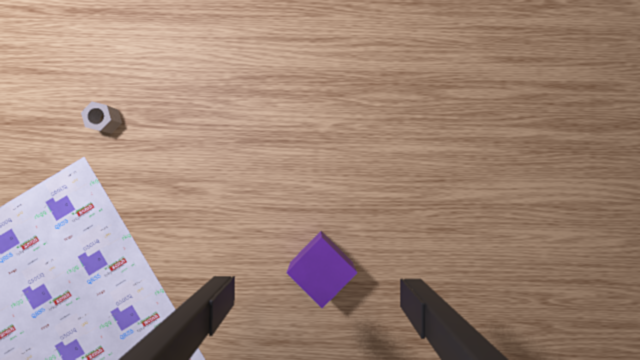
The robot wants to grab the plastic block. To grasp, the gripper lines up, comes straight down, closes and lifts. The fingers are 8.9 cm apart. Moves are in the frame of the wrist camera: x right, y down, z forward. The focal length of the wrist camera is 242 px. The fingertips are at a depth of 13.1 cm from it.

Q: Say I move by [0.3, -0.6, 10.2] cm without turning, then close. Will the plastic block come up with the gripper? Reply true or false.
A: false

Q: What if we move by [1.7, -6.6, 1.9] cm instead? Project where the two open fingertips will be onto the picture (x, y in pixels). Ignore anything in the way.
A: [274, 168] and [417, 171]

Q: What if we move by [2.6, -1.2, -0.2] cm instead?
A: [282, 268] and [450, 271]

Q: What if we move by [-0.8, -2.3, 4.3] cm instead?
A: [245, 230] and [369, 232]

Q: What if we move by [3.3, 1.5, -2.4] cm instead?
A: [291, 349] and [493, 352]

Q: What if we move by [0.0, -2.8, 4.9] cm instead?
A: [258, 222] and [377, 224]

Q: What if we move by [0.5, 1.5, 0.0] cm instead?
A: [245, 317] and [410, 319]

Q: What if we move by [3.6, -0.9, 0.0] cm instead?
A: [301, 273] and [465, 276]

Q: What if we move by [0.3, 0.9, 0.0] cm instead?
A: [239, 307] and [404, 309]
